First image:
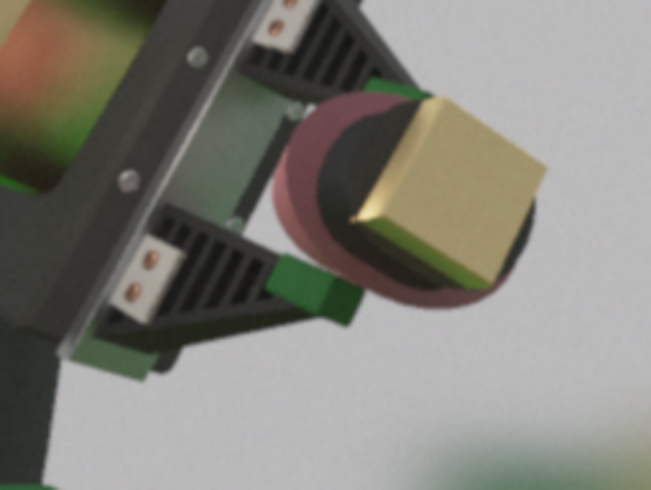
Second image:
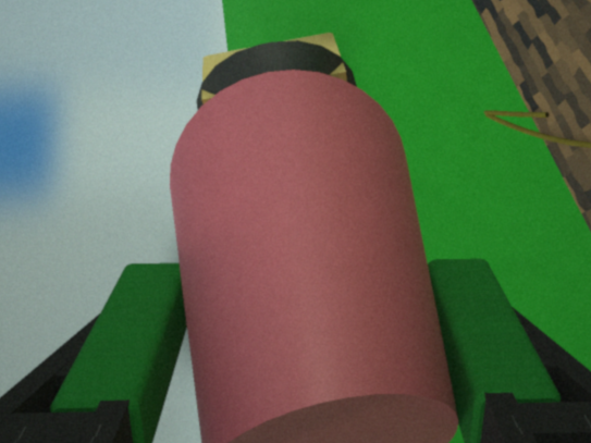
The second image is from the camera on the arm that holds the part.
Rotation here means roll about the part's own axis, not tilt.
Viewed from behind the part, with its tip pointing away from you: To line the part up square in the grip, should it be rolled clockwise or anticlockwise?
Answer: Clockwise

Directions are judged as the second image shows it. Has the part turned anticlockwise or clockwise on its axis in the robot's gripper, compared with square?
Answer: Anticlockwise

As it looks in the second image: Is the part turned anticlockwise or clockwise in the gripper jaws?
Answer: Anticlockwise

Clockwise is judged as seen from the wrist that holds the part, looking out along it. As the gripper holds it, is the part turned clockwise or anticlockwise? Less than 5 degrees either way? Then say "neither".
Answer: Anticlockwise
